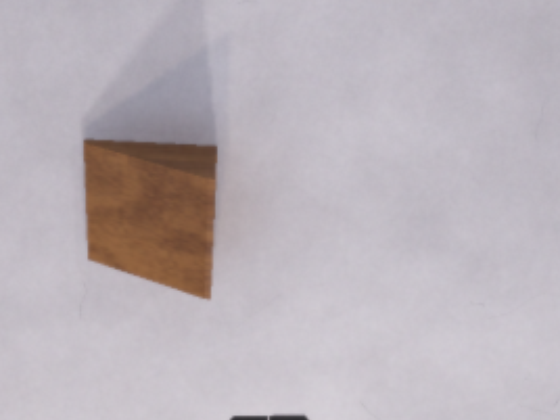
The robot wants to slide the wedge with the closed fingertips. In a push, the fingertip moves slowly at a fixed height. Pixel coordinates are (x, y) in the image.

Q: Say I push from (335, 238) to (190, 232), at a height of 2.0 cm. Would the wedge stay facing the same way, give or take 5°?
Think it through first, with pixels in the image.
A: In the image, it goes mostly left.
The center of mass is at (166, 215). Projected to the push's height, it's at (163, 231).
The push's line passes through the center of mass.
Pushing left, through the center of mass, slides it with almost no turn.
Answer: Yes
